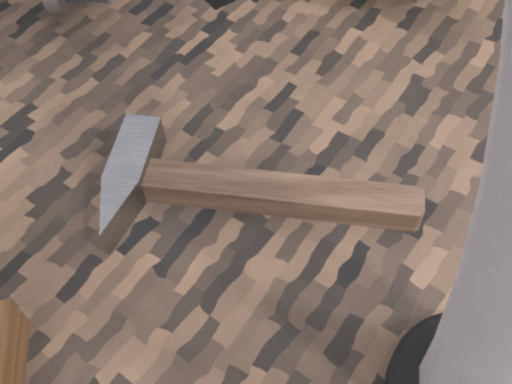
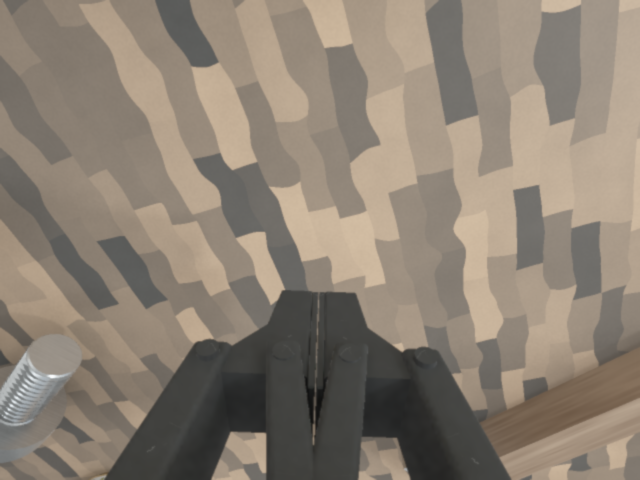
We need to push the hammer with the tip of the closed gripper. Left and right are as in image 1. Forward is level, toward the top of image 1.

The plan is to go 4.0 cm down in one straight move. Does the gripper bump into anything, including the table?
No
